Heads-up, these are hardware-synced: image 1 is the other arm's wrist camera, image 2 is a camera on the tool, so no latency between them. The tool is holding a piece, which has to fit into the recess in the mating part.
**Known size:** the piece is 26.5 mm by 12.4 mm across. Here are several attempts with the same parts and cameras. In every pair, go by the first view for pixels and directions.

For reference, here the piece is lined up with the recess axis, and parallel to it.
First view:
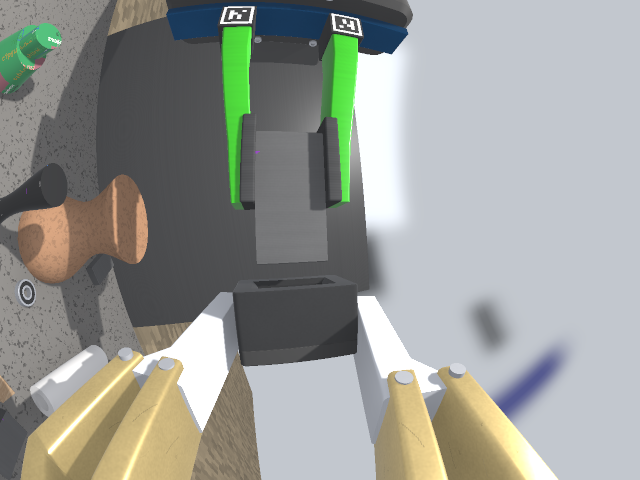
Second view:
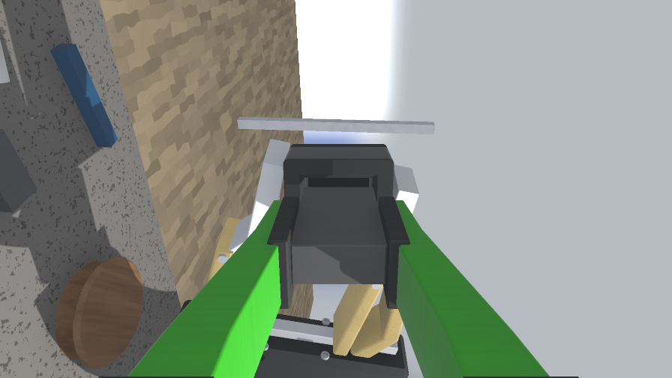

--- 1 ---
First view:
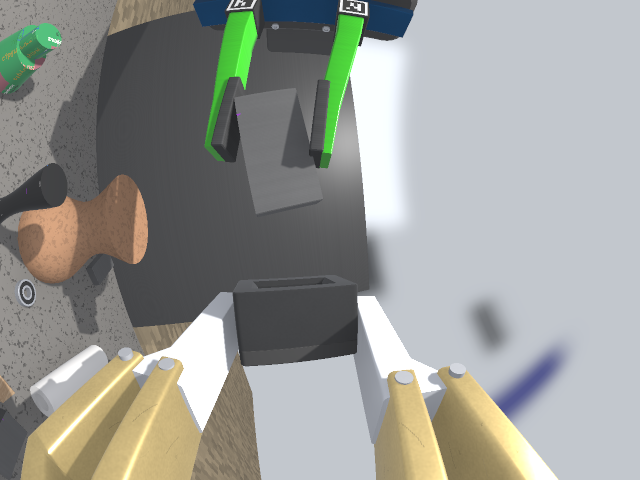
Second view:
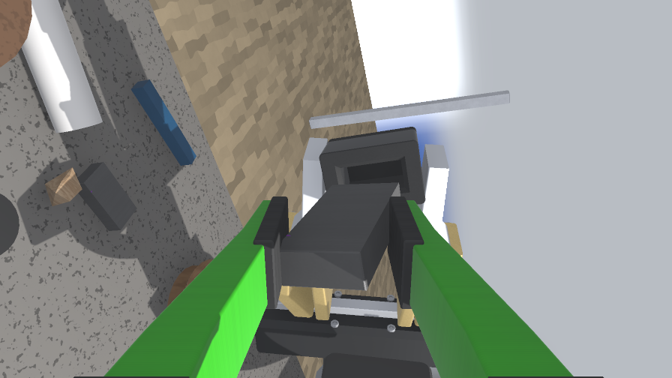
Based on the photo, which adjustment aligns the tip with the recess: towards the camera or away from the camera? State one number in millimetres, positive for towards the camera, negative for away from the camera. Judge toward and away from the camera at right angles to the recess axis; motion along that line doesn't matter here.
2.4
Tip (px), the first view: (288, 208)

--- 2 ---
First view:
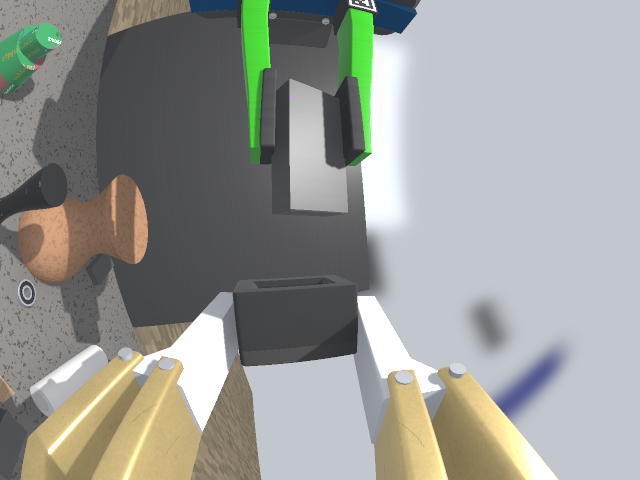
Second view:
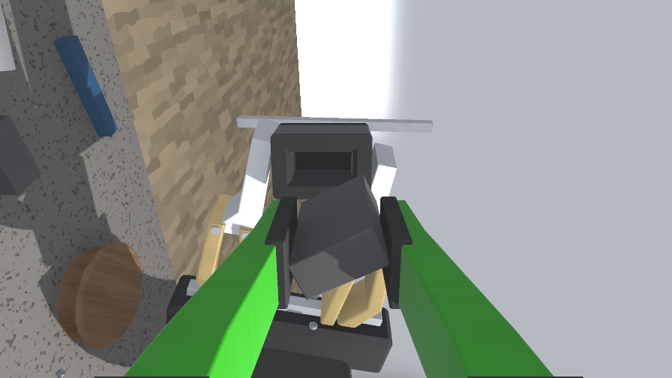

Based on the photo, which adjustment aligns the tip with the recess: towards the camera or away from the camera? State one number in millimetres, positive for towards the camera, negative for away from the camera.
-5.0
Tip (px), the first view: (311, 213)

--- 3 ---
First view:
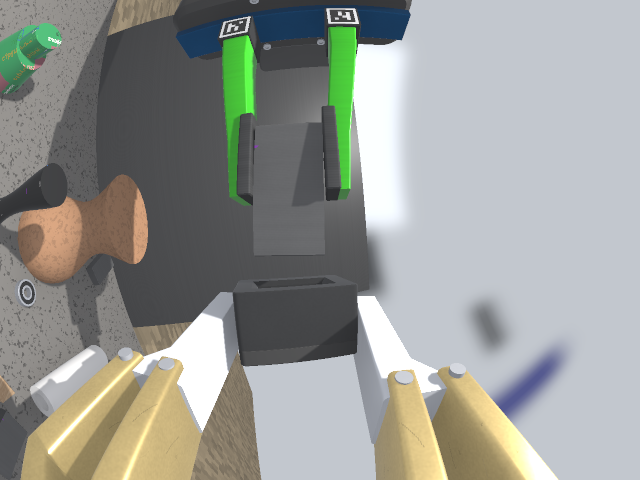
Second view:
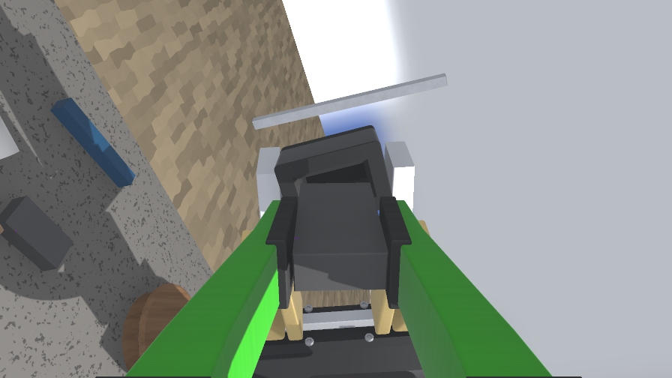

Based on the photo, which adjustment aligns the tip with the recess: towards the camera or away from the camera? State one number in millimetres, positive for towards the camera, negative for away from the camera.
0.0
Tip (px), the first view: (290, 254)

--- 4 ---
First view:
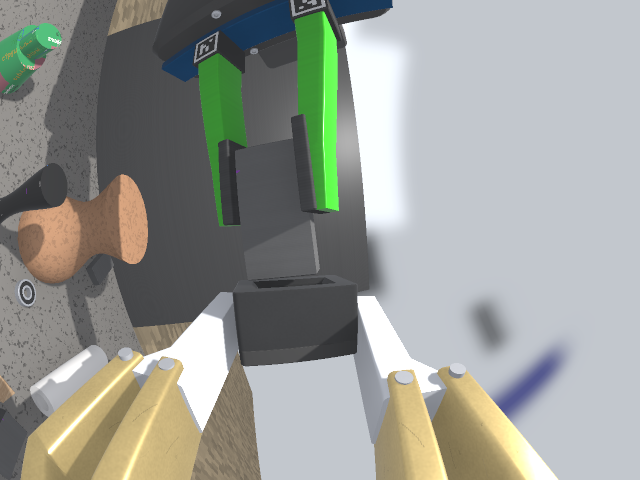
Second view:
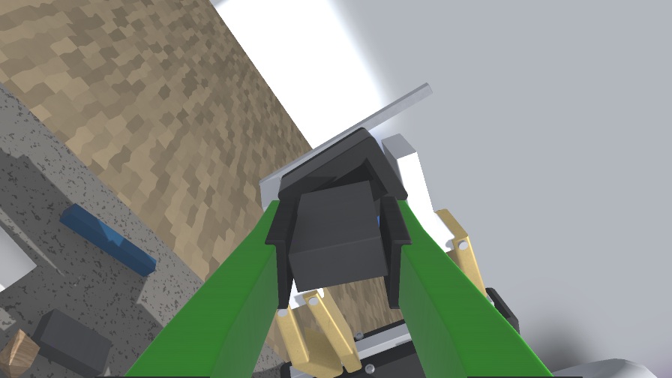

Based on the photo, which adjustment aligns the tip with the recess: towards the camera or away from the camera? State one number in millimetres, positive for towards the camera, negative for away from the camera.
-0.2
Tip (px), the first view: (285, 275)

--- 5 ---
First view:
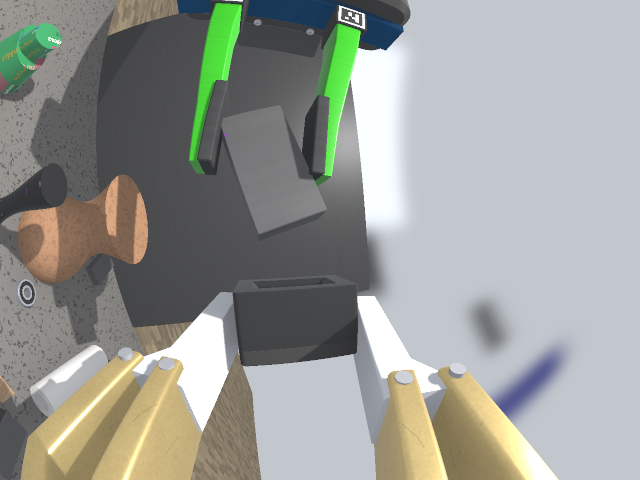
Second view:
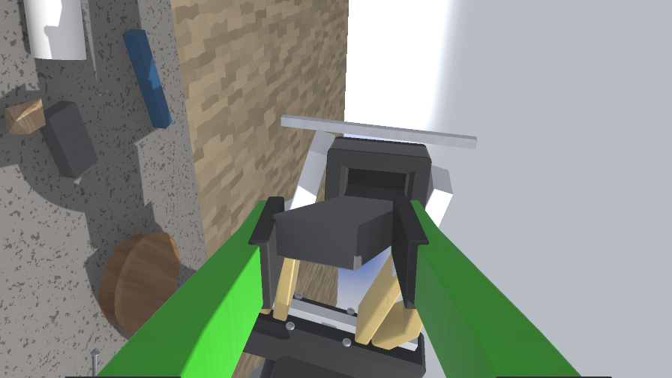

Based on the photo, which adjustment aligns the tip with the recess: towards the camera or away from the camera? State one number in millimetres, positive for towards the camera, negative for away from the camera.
-4.4
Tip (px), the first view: (291, 226)
